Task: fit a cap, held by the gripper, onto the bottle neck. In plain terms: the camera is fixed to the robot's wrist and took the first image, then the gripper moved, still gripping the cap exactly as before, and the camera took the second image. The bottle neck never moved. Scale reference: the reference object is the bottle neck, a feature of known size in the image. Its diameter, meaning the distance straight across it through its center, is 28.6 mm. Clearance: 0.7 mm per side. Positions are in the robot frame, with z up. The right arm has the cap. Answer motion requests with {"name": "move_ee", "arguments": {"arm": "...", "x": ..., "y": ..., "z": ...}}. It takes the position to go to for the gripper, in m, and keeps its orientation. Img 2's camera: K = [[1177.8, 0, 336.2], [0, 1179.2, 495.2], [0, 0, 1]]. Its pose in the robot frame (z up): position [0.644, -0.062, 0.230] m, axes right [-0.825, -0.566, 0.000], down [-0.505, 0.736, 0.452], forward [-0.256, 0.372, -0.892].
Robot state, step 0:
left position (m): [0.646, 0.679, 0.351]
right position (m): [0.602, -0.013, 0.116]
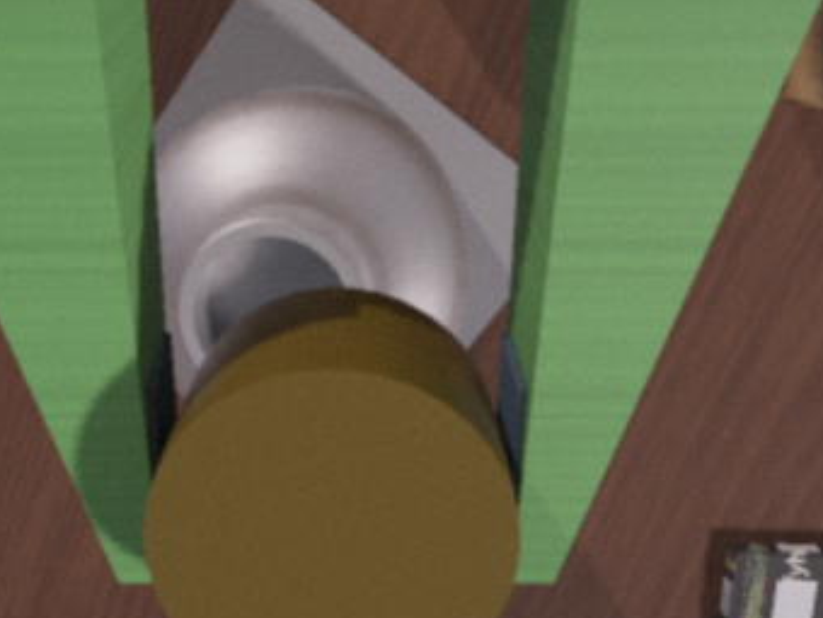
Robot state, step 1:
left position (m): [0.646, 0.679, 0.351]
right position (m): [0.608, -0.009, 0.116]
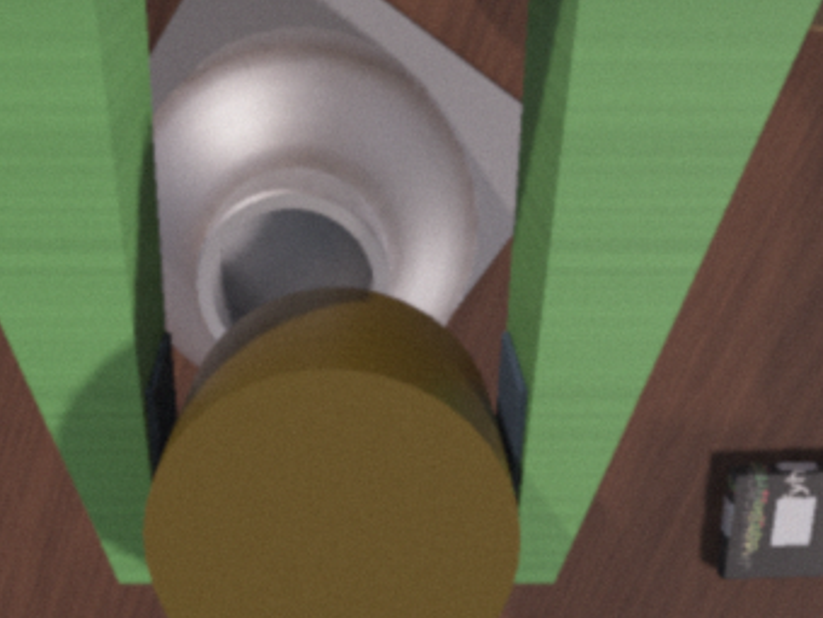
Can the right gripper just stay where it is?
{"name": "move_ee", "arguments": {"arm": "right", "x": 0.608, "y": -0.009, "z": 0.116}}
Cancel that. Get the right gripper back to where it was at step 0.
{"name": "move_ee", "arguments": {"arm": "right", "x": 0.602, "y": -0.013, "z": 0.116}}
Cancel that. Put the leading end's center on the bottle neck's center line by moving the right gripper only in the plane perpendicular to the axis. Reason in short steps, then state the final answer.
Now at [0.608, -0.009, 0.116]
Move by [0.008, 0.000, 0.000]
x: 0.608 + 0.008 = 0.616
y: -0.009 + 0.000 = -0.009
z: 0.116 + 0.000 = 0.116
Answer: {"name": "move_ee", "arguments": {"arm": "right", "x": 0.616, "y": -0.009, "z": 0.116}}
